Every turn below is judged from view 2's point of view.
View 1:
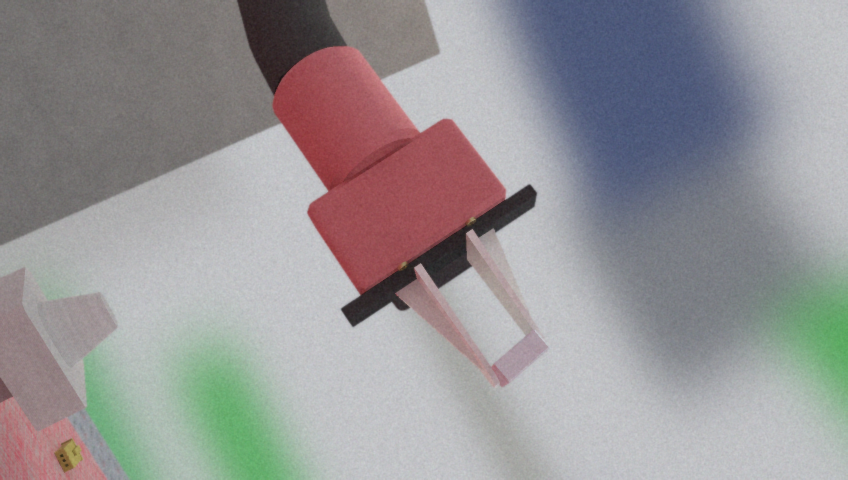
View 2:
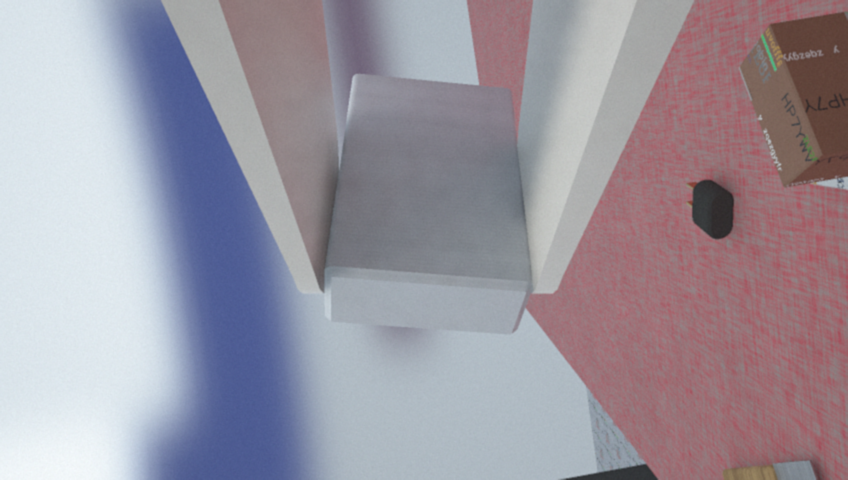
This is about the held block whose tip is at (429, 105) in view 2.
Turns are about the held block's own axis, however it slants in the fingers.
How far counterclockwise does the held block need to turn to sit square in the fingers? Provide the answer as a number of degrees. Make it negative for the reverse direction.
+6
